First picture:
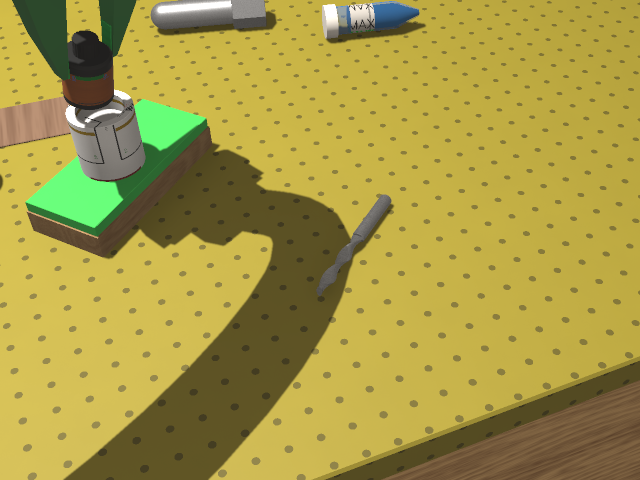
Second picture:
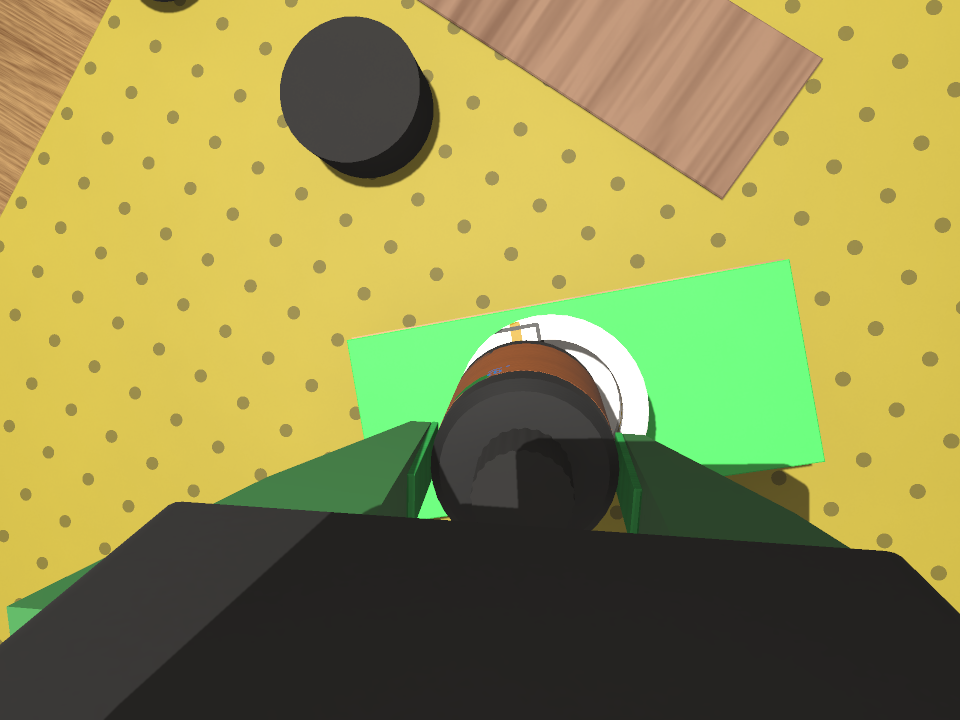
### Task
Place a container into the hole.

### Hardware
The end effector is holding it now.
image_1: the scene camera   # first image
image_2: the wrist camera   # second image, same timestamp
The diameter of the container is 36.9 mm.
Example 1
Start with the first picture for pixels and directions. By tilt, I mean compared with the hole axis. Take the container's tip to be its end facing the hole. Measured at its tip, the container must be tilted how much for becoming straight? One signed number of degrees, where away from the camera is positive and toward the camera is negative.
-8°

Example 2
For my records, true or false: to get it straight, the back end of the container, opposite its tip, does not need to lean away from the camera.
False

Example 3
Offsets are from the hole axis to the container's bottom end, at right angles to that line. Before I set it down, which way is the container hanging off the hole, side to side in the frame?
Left

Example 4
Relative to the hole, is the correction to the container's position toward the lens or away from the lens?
Away from the lens

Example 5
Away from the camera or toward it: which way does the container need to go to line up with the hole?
away

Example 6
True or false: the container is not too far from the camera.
True

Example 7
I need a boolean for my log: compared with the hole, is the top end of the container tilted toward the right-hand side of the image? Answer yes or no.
yes
